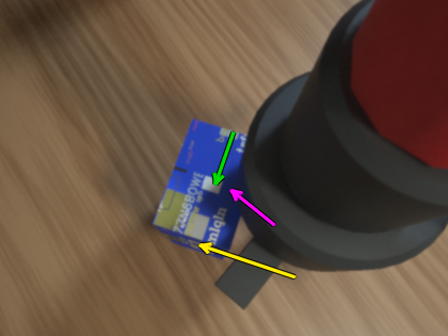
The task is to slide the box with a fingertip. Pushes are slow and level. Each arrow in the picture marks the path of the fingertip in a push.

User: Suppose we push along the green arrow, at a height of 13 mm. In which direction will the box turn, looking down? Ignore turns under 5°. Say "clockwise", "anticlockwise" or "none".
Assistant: none
